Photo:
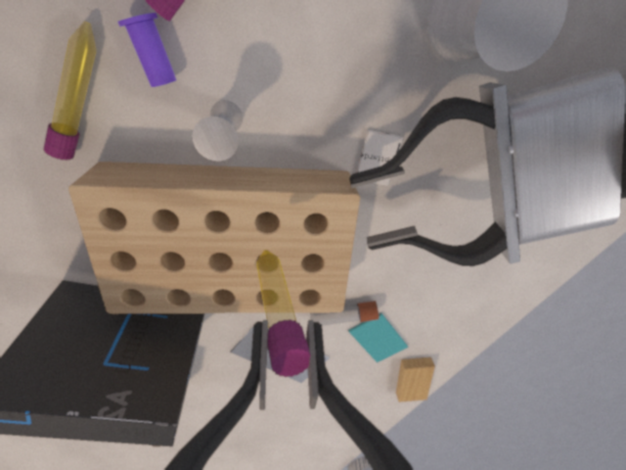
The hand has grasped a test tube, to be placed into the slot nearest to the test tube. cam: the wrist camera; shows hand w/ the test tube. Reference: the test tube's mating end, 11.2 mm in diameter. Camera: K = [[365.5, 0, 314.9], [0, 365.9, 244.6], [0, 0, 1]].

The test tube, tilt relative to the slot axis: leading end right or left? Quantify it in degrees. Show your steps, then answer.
Leading end at x=265, y=251
50 mm back along its center line: x=282, y=324
If it were straight, that would be at x=261, y=325
The difference has a component of 20.8 px right
At about 2.65 px/mm, that's 20.8 / 2.65 = 7.8 mm
Its back end leans asin(7.8 / 50) = 9° that way, so its leading end points left
Final answer: Left, 9°
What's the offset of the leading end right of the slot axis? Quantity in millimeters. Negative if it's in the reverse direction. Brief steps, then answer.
Leading end at x=265, y=251, slot at x=267, y=223
Gap along the axis ≈ 25.4 mm
Pushed straight in, it lands at x=267, y=226
Its miss has a component of 0.1 px left
Scale that way ≈ 1.84 px/mm
Offset = 0.1 / 1.84 = 0.1 mm
Final answer: -0.1
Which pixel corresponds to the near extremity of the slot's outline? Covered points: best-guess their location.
x=267, y=212
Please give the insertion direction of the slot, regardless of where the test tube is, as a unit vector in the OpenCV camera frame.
[-0.08, -0.54, 0.84]
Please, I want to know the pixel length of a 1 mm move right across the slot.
1.8
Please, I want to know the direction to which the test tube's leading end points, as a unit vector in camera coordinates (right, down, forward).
[-0.24, -0.54, 0.81]
